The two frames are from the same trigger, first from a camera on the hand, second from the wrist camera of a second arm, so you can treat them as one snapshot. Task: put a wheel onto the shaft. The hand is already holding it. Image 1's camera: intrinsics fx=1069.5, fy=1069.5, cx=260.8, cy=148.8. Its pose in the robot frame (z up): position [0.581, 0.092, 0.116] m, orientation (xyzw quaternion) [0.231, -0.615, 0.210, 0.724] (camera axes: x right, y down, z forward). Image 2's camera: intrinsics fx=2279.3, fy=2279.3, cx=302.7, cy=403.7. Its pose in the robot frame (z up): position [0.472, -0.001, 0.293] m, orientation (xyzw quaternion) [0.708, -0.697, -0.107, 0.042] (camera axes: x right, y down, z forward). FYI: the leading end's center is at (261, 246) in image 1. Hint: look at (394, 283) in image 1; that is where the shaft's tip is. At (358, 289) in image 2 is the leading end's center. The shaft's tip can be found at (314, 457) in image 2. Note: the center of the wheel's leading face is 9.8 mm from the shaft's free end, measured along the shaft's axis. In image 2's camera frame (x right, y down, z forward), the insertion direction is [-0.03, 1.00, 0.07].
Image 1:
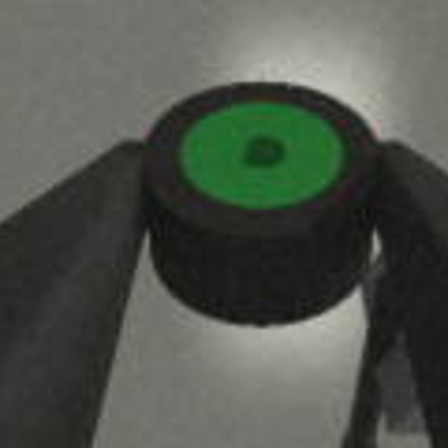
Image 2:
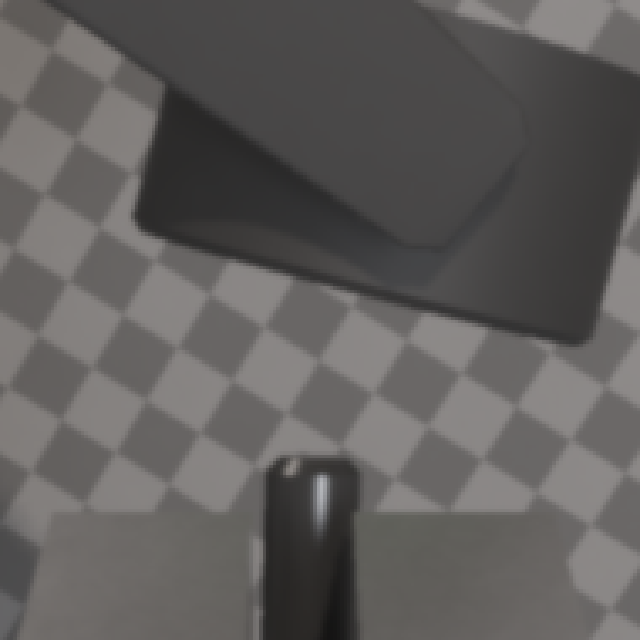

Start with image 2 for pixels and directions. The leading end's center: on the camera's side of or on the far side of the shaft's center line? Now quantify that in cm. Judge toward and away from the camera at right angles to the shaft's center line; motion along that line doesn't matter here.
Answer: 2.07 cm to the far side
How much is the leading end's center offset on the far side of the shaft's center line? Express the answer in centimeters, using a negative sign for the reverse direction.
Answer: +2.07
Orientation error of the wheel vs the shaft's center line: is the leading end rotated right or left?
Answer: Left
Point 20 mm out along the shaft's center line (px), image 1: (410, 211)
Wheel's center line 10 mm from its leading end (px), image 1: (261, 196)
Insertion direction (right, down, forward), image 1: [-0.01, 0.60, 0.80]
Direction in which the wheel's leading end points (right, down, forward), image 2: [-0.25, 0.96, 0.08]
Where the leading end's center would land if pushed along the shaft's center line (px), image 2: (354, 431)
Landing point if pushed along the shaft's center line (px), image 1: (260, 279)
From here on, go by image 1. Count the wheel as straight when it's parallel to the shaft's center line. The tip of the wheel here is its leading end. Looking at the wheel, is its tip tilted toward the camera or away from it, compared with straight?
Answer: toward
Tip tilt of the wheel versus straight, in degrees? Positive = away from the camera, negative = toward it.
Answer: -12.6°
